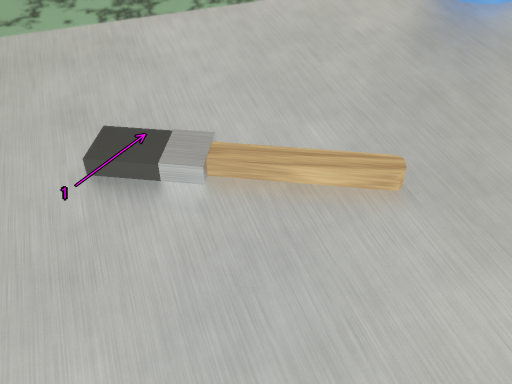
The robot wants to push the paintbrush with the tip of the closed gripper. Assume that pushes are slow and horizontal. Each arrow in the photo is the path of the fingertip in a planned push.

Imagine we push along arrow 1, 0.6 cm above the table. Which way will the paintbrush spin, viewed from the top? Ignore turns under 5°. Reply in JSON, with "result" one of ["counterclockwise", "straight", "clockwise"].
{"result": "clockwise"}

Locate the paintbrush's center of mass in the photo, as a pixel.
[221, 159]
